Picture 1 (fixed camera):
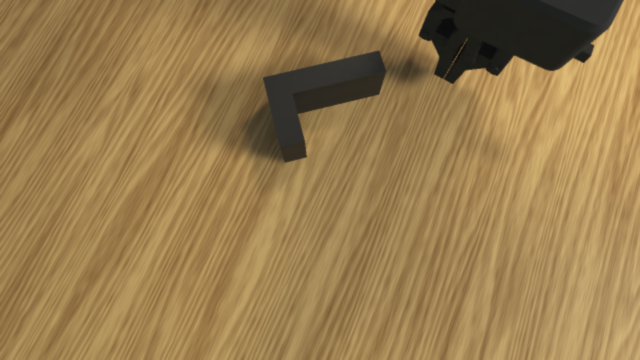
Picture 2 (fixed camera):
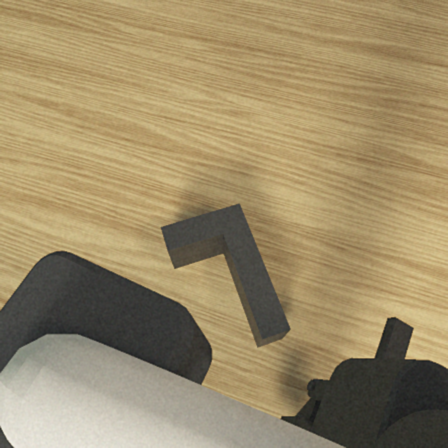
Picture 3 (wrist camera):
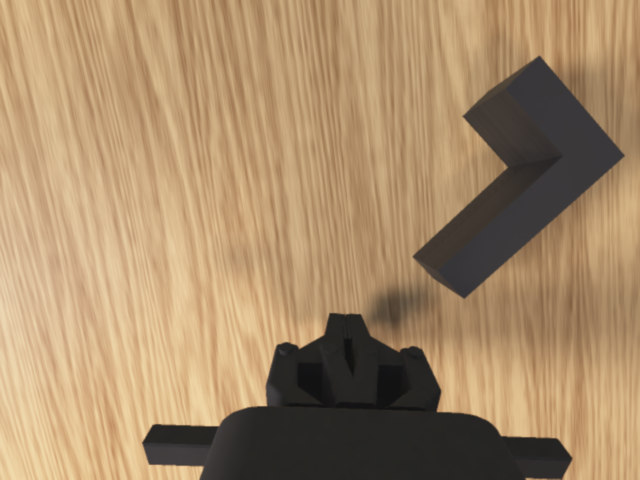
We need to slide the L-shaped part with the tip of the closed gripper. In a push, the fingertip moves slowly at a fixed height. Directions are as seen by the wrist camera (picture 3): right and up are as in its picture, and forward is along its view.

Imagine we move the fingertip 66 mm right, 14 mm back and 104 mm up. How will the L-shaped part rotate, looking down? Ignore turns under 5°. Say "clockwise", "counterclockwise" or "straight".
clockwise

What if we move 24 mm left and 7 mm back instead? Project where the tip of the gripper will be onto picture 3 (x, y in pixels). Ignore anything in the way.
(285, 342)

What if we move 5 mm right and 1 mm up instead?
(354, 333)

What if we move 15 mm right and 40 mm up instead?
(378, 244)
